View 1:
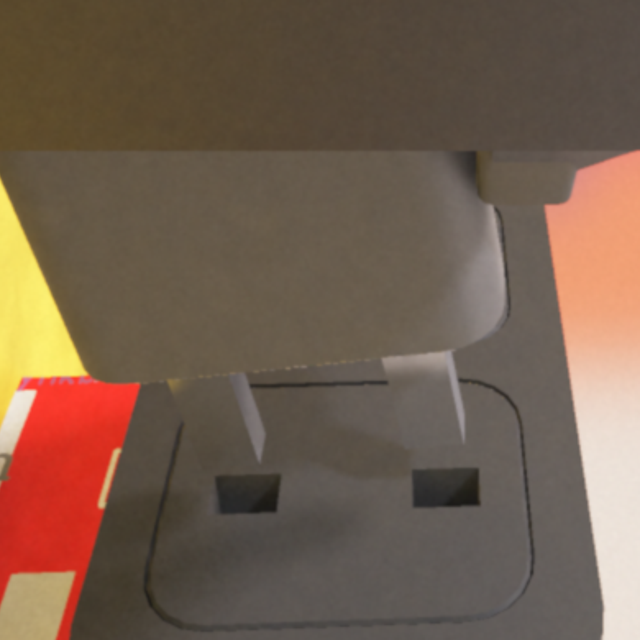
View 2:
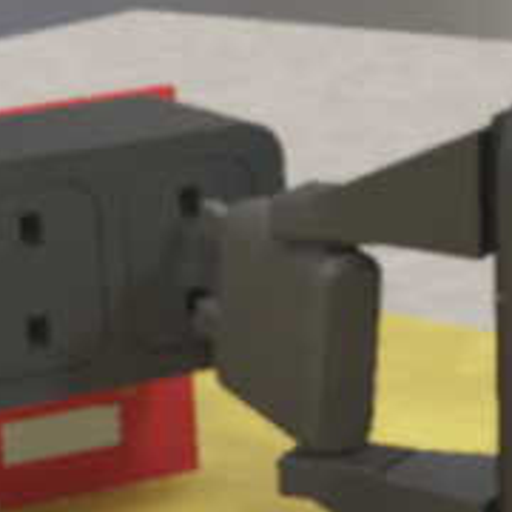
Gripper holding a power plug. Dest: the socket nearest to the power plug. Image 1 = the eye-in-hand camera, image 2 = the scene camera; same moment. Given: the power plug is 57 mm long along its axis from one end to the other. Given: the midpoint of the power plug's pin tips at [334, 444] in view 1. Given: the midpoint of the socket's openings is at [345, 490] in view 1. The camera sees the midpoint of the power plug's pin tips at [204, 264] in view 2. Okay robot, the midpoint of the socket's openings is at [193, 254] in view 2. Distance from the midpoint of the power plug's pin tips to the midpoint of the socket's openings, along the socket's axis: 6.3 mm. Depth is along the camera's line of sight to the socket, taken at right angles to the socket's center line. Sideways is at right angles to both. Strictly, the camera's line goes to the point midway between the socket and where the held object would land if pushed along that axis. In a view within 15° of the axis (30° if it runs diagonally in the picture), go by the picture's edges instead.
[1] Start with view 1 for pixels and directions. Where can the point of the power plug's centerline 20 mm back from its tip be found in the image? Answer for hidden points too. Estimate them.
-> [293, 306]
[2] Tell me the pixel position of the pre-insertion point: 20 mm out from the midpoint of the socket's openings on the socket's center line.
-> [333, 358]
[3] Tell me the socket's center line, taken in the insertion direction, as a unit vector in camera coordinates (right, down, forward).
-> [0.00, 0.85, 0.52]
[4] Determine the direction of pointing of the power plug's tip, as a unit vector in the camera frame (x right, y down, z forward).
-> [0.14, 0.85, 0.51]
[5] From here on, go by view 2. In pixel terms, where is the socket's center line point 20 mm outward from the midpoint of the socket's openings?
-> [241, 272]
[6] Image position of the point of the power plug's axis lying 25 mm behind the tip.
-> [264, 304]
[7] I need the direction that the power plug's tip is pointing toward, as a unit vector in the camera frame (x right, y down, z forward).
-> [-0.35, -0.22, 0.91]
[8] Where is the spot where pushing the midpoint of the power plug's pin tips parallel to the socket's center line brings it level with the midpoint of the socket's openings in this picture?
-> [190, 258]
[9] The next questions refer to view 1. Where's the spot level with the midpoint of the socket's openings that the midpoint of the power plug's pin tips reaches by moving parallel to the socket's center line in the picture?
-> [338, 483]
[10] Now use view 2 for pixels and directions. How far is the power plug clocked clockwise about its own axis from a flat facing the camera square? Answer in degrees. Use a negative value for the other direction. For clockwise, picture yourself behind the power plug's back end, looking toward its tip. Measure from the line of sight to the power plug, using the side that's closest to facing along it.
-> -35.7
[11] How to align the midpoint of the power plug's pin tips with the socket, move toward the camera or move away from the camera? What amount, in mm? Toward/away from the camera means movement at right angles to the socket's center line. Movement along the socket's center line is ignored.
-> 0 mm
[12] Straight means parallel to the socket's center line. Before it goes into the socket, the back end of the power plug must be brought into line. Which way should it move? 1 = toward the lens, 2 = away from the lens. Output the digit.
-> 1
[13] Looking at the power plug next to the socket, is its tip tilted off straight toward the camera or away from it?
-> Its tip is tilted off toward the camera.
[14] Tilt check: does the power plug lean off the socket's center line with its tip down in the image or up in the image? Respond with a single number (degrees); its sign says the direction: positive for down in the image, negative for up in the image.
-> -7.4
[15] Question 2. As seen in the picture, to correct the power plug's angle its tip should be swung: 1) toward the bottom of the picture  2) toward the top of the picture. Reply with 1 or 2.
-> 1
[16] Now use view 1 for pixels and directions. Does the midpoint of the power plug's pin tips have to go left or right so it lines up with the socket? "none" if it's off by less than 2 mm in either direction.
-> none
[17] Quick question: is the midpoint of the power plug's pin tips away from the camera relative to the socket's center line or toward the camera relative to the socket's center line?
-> away
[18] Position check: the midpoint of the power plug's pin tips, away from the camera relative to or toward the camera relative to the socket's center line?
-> away
